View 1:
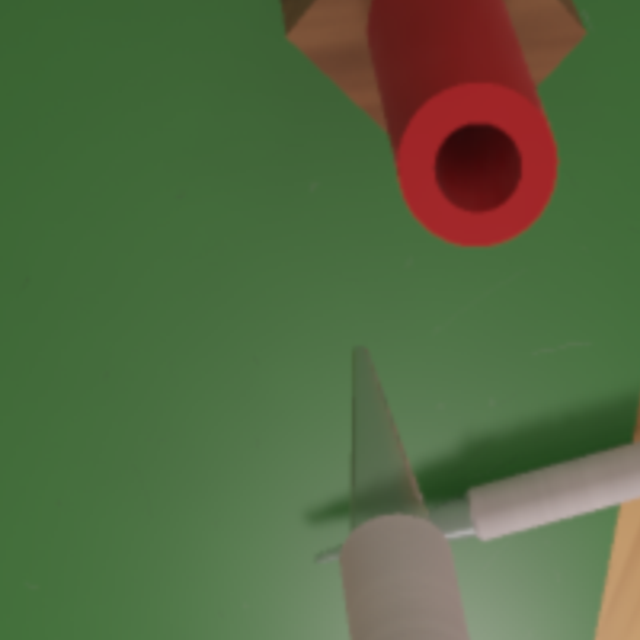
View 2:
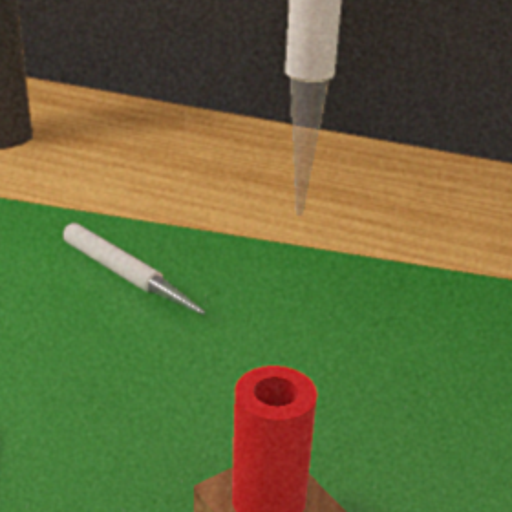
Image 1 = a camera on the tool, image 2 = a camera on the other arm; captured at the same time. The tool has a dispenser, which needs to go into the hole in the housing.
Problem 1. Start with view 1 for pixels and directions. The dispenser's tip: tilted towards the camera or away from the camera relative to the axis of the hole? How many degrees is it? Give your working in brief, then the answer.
Tip at [360, 352]
30 mm back along its center line: [388, 515]
If it were straight, that would be at [388, 515]
The difference has a component of 0.0 px away from the camera
At about 7.86 px/mm, that's 0.0 / 7.86 = 0.0 mm
Its tail end leans asin(0.0 / 30) = 0° that way
Answer: 0°
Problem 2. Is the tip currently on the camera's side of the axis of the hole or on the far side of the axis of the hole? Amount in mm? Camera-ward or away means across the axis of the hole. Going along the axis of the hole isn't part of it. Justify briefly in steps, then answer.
View 1: tip at [360, 352], hole at [478, 168]
View 2: tip at [299, 214], hole at [275, 391]
Let g be the gap along the axis, d the offset away from view 1's camera, and s the offset to the right in view 1
s ≈ -19.9 mm
In view 1 it looks 14.2 mm out along the axis: 0.46 g + 0.89 d + 0.09 s = 14.2
In view 2 it looks 46.4 mm out along the axis: 0.77 g - 0.04 d - 0.64 s = 46.4
Solving: g = 43.5 mm, d = -4.5 mm
Answer: camera's side, 4.5 mm
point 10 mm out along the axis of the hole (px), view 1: [489, 205]
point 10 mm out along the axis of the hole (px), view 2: [277, 361]
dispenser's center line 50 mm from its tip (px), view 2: [314, 16]
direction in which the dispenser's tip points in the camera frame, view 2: [-0.04, 0.86, 0.50]
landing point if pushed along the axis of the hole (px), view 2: [289, 347]
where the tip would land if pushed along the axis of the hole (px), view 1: [328, 167]
